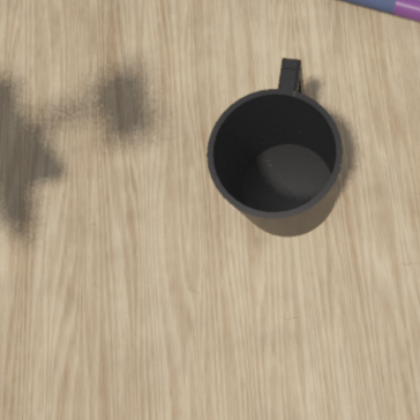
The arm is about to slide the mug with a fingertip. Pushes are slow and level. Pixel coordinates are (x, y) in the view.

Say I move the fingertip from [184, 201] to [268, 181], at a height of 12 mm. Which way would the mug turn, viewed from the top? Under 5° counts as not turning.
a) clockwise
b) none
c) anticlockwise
b
